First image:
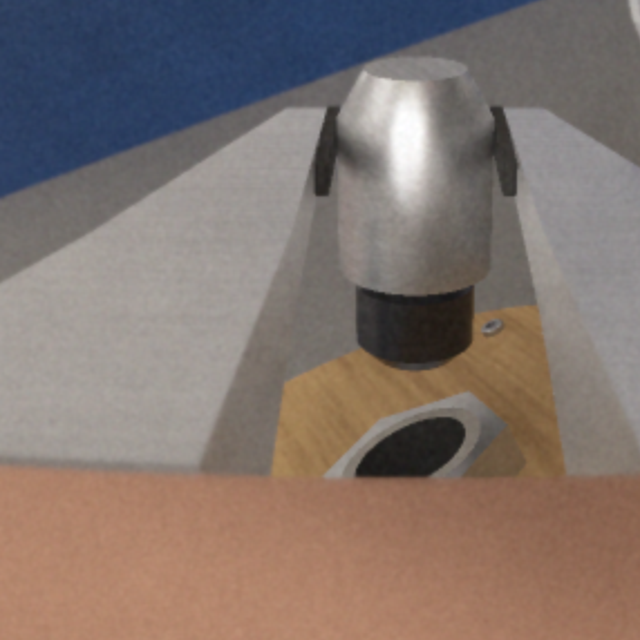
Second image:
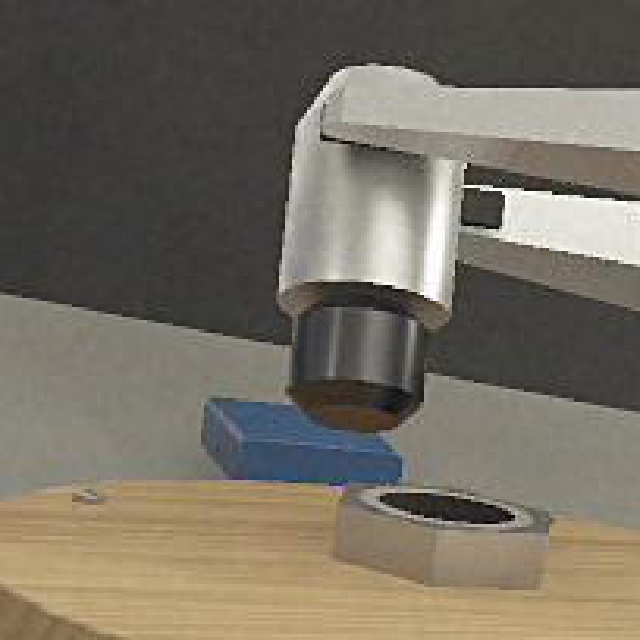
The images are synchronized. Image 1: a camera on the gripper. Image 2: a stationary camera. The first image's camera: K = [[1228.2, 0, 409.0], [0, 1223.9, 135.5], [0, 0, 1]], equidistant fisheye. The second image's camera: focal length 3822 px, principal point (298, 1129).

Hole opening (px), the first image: (409, 453)
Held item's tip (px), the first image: (414, 352)
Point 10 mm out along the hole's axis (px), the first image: (378, 397)
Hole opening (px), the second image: (446, 507)
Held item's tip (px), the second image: (351, 418)
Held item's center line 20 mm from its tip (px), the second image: (368, 261)
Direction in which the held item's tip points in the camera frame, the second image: [-0.10, 0.99, -0.09]
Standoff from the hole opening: 8.7 mm
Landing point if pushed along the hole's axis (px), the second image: (342, 488)
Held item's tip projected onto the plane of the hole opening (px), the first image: (439, 399)
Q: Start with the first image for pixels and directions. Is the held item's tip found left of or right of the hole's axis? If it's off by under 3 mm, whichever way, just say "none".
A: Right
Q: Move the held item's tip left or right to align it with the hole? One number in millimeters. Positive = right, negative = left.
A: -7.5
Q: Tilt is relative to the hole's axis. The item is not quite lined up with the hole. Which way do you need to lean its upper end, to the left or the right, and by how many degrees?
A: To the left, 24°
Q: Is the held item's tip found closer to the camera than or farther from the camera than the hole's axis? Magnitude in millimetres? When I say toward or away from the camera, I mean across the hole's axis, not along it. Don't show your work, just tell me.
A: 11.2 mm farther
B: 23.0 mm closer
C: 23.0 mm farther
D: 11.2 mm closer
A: A
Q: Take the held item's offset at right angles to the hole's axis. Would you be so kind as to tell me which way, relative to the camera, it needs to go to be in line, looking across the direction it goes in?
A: Toward the camera
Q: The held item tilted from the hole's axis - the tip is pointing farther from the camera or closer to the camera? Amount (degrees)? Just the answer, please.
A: 7° farther
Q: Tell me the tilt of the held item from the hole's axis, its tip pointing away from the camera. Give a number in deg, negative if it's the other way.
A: +7
